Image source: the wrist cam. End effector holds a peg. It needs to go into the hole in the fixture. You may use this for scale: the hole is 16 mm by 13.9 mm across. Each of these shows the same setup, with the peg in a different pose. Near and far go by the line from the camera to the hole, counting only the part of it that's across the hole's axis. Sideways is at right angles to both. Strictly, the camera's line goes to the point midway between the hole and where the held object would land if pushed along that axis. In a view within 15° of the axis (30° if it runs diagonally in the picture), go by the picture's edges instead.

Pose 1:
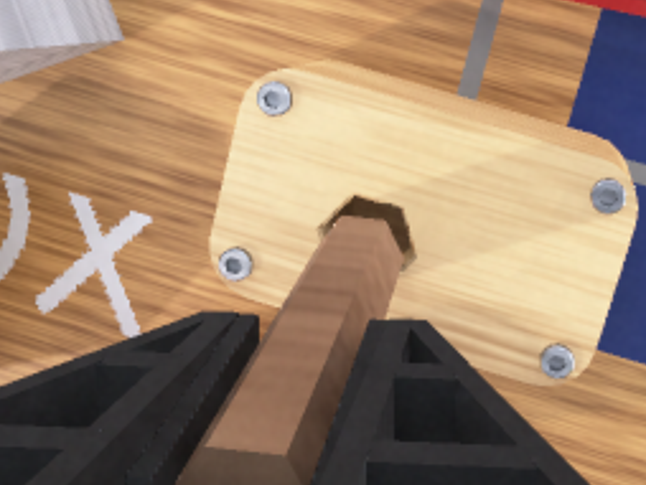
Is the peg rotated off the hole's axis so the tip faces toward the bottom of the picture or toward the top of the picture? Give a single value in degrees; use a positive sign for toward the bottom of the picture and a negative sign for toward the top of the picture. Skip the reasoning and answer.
-5
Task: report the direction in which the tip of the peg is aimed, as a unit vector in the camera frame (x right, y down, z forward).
[0.01, -0.23, 0.97]
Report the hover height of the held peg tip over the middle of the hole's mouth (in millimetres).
3.4

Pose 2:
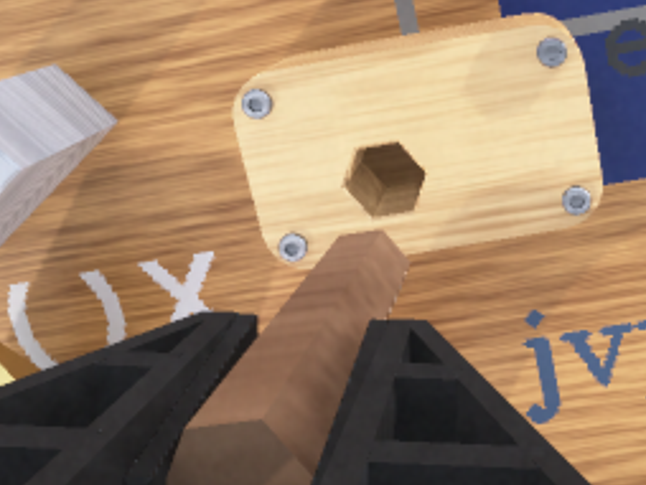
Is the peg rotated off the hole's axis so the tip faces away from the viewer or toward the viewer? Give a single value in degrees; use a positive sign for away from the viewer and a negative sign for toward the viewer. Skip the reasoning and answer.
4
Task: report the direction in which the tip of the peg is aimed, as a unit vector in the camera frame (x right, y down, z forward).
[0.04, -0.15, 0.99]
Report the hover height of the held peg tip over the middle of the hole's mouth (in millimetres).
26.8

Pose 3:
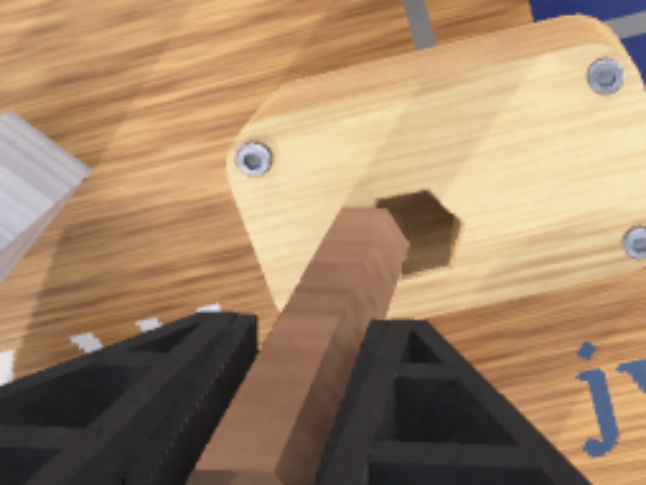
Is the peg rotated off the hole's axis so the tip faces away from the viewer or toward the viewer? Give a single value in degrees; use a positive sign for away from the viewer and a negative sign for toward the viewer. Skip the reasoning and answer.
2
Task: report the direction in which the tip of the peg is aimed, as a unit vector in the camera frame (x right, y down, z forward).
[0.03, -0.29, 0.96]
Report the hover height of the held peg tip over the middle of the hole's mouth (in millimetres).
1.9

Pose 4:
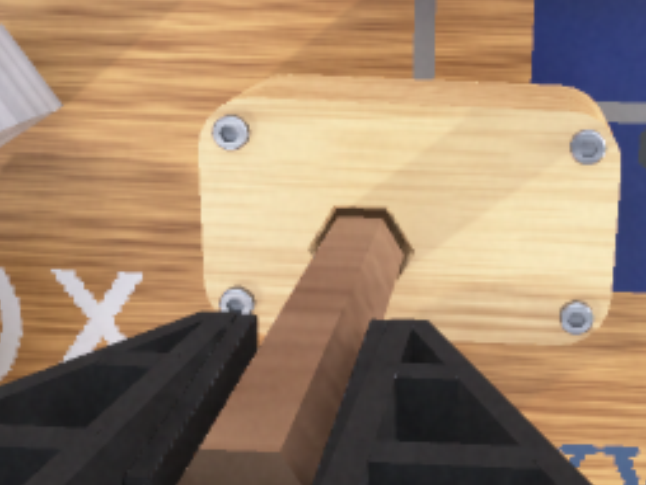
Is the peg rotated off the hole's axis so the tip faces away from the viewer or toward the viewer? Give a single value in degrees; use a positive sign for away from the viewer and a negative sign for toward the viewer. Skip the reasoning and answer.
0
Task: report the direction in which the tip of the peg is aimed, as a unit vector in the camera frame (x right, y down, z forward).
[0.01, -0.23, 0.97]
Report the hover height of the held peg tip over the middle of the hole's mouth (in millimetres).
1.2

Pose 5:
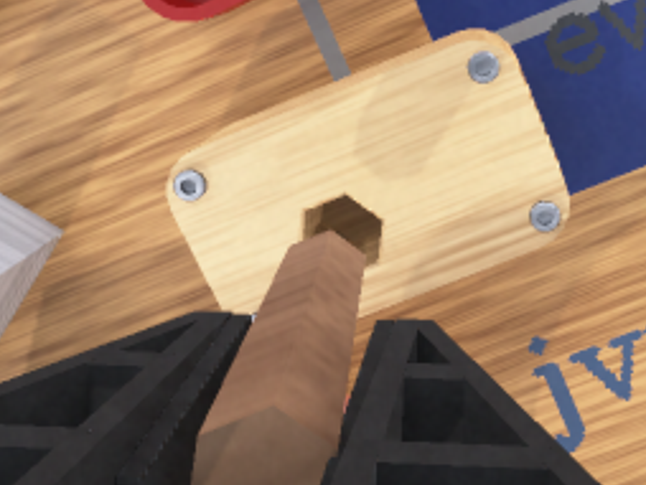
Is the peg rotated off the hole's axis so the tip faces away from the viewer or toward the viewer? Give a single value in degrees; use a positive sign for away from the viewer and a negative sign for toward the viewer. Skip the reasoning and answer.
7
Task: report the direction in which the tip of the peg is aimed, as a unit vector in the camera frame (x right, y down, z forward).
[-0.12, -0.13, 0.98]
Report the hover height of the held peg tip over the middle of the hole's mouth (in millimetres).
15.7

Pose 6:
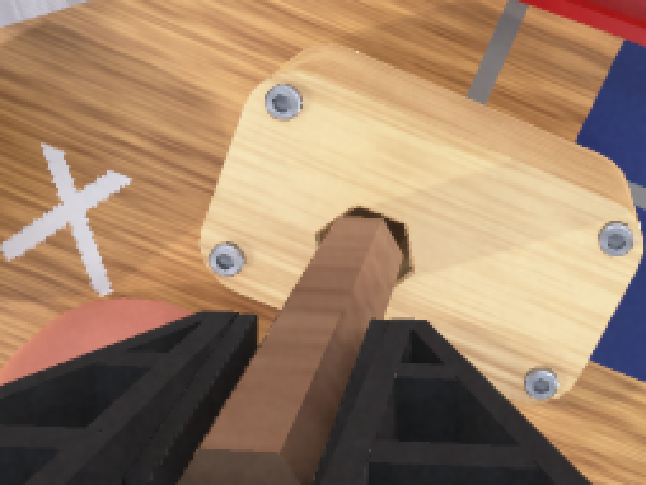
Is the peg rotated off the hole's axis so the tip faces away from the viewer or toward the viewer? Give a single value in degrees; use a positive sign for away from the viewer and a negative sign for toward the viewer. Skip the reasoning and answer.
4
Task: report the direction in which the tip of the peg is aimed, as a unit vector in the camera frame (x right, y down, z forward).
[0.01, -0.23, 0.97]
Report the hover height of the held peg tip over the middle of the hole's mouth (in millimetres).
0.7

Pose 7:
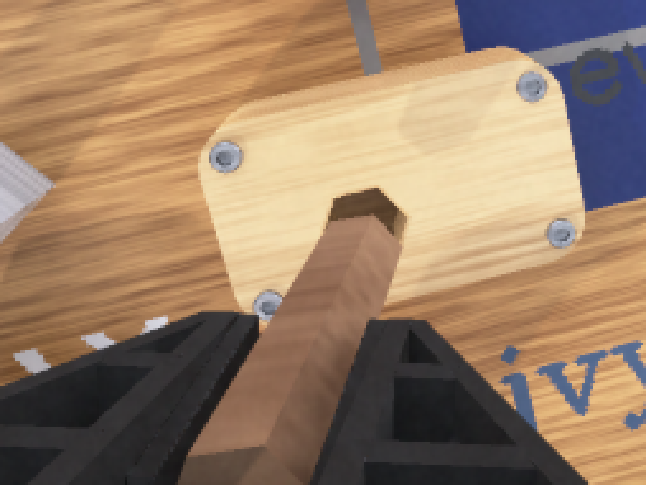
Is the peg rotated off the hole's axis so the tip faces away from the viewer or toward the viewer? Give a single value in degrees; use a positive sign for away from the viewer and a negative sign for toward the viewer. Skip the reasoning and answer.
-2
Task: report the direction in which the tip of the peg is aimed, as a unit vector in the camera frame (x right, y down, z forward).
[0.01, -0.23, 0.97]
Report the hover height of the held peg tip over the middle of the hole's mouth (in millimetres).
19.3

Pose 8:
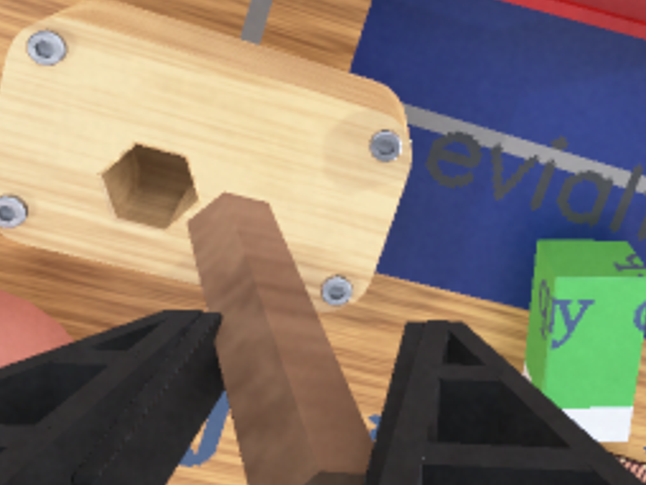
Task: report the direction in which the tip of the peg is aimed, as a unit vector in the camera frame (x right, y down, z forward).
[-0.42, -0.35, 0.84]
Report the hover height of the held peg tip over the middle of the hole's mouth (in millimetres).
15.6
